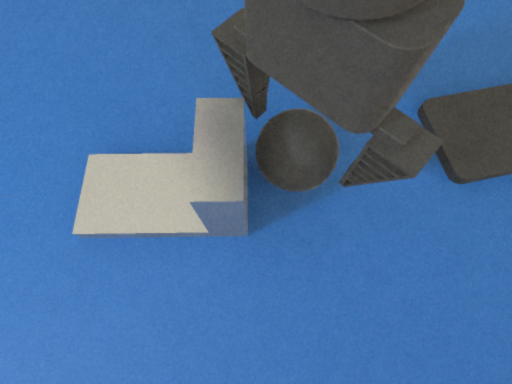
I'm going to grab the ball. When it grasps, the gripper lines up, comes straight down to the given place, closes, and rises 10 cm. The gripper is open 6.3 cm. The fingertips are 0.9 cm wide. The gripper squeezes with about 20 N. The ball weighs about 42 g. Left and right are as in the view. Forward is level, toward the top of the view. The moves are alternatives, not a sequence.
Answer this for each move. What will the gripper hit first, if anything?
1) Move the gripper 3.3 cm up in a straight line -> Nothing
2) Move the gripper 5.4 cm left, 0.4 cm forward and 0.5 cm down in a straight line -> The ball
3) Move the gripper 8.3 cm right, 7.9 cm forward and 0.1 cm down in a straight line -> Nothing
